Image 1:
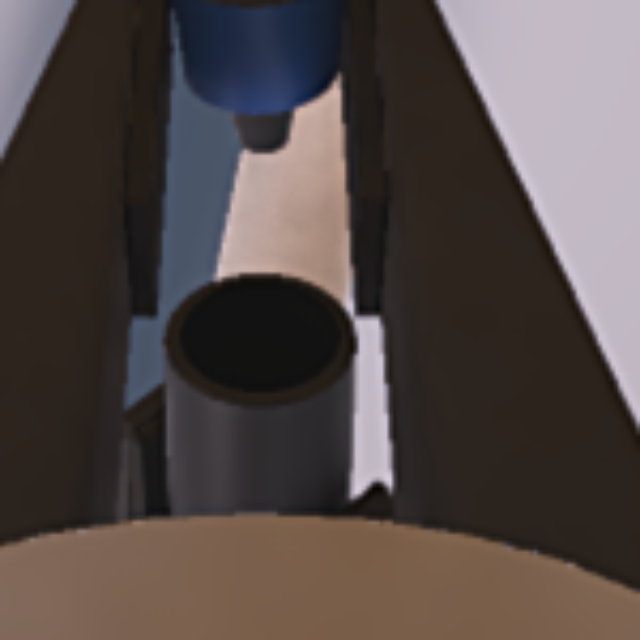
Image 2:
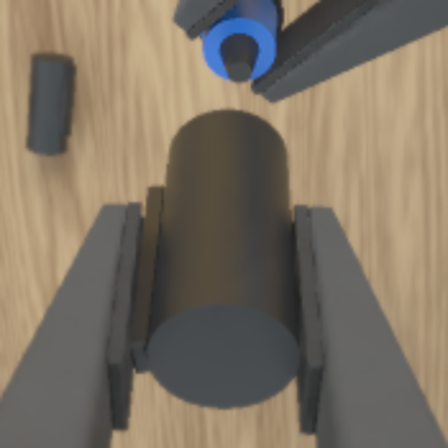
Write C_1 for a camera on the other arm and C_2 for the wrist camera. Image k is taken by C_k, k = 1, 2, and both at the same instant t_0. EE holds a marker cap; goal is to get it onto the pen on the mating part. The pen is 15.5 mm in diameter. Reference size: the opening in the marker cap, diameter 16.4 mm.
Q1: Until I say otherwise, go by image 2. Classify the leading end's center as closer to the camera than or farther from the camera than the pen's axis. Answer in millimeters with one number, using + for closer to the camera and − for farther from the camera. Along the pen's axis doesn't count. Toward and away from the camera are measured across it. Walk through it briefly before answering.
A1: Image 2: leading end at (227, 158), pen at (239, 72)
Image 1: leading end at (260, 334), pen at (264, 139)
Let g be the gap along the axis, d the offset away from image 2's camera, and s the offset to the right in image 2
s ≈ -2.1 mm
In image 2 it looks 14.0 mm out along the axis: 0.54 g + 0.84 d + 0.01 s = 14.0
In image 1 it looks 19.6 mm out along the axis: 0.8 g - 0.42 d + 0.42 s = 19.6
Solving: g = 25.7 mm, d = 0.2 mm
Final answer: -0.2
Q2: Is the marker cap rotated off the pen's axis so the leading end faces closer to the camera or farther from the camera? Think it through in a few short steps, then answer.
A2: If it were straight, the marker cap would be seen about 37° from end-on
It's seen about 35° from end-on
Its rear end leans 37 - 35 = 2° closer to the camera, so its leading end points farther from the camera
Final answer: farther
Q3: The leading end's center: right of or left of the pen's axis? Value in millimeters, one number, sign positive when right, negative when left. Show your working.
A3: Leading end at (227, 158), pen at (239, 72)
Gap along the axis ≈ 25.7 mm
Pushed straight on, it lands at (228, 74)
Its miss has a component of 11.2 px left
Scale that way ≈ 5.4 px/mm
Offset = 11.2 / 5.4 = 2.1 mm
Final answer: -2.1
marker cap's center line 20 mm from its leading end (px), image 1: (260, 476)
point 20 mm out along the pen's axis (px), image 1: (271, 303)
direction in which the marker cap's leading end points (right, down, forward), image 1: [0.00, -0.88, -0.48]
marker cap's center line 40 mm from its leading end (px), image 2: (223, 334)
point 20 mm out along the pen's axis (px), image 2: (240, 136)
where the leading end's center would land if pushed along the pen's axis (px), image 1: (250, 128)
